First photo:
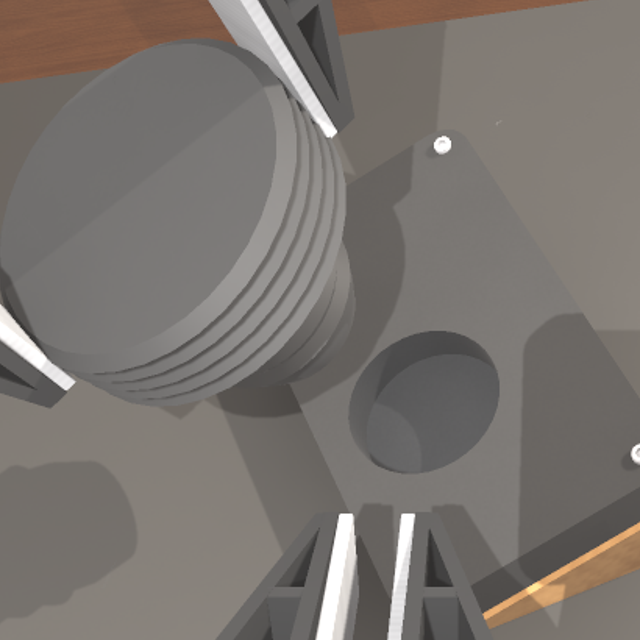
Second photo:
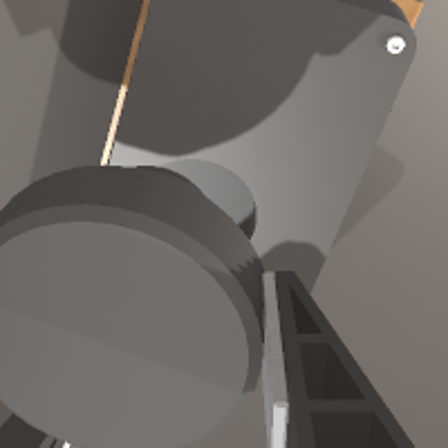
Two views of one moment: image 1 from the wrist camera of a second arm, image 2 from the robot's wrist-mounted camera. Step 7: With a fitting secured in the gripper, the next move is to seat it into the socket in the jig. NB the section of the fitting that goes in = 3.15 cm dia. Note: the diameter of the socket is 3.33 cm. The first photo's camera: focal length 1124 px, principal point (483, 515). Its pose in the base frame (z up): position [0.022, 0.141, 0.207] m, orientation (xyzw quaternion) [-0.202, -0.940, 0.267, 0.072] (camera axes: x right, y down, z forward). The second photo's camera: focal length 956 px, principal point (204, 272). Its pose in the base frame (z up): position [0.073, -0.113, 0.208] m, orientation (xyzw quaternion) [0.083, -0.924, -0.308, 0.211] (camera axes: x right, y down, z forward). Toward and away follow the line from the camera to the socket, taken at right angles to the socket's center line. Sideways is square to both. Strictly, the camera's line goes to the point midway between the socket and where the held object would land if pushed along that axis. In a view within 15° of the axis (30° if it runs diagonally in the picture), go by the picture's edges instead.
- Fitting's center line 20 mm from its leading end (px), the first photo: (233, 272)
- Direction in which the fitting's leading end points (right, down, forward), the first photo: [0.40, 0.26, 0.88]
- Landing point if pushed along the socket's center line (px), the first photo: (350, 386)
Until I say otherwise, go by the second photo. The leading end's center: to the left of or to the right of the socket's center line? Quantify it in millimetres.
Left, 9.0 mm
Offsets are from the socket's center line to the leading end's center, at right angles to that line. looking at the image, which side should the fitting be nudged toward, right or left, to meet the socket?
right
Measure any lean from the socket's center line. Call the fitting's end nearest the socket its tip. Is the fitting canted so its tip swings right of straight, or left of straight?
Right
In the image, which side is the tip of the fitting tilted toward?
Right
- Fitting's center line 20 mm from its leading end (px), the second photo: (135, 267)
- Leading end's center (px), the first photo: (295, 319)
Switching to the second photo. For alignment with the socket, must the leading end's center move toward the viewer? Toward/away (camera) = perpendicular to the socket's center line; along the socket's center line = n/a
No
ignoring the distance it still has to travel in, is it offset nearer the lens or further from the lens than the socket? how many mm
nearer the lens, 15.0 mm
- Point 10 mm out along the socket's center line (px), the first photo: (405, 377)
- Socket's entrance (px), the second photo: (191, 217)
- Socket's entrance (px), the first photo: (422, 400)
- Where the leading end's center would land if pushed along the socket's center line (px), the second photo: (158, 162)
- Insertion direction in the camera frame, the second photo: [0.00, -0.56, 0.83]
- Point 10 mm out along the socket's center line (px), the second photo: (191, 237)
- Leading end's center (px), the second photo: (154, 218)
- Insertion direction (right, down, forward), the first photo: [0.29, 0.38, 0.88]
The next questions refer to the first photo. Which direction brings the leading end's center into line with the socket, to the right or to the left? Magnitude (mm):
Right, 10.0 mm
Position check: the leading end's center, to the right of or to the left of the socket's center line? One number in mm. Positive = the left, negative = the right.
10.0
